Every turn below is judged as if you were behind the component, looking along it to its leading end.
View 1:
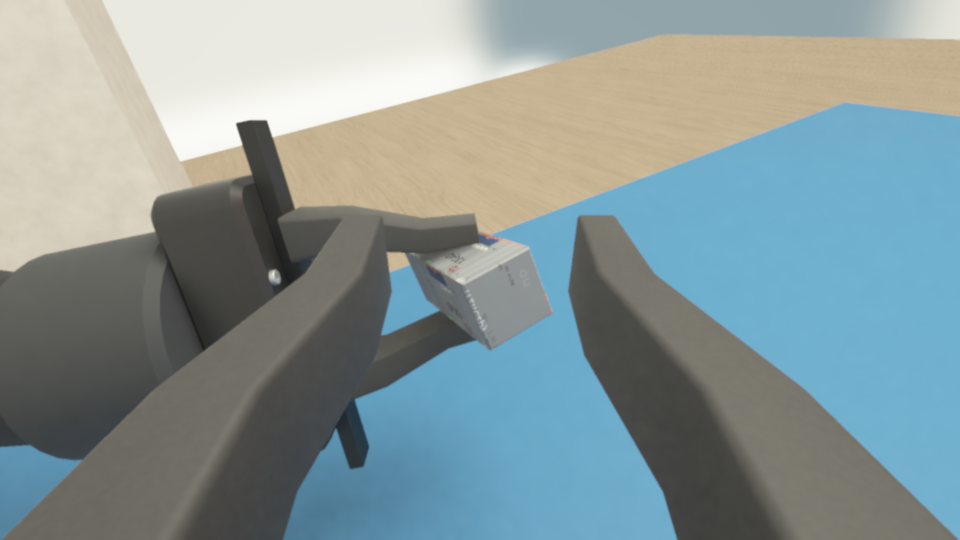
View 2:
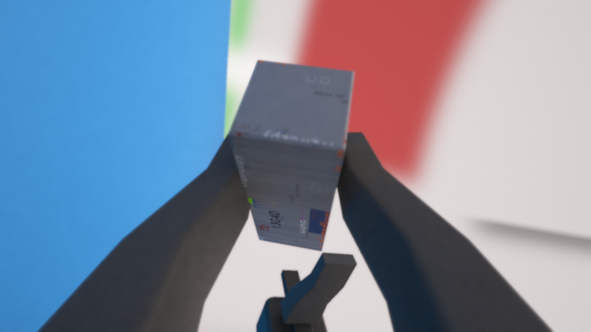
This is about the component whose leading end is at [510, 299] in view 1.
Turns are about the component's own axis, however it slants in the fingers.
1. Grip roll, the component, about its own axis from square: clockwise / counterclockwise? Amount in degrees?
11 degrees clockwise

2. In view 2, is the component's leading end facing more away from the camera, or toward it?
away

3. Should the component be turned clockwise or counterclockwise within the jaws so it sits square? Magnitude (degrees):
11 degrees counterclockwise
